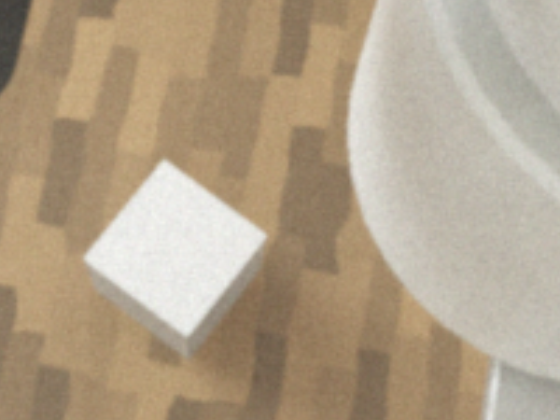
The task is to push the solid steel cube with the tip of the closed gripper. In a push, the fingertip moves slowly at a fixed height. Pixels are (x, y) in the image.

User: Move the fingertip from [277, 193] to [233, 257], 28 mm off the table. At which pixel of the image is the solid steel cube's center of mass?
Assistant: [176, 263]

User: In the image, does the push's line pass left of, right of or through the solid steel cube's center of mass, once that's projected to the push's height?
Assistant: Right of it

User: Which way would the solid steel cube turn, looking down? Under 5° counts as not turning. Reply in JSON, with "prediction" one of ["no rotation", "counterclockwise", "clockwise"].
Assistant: {"prediction": "clockwise"}
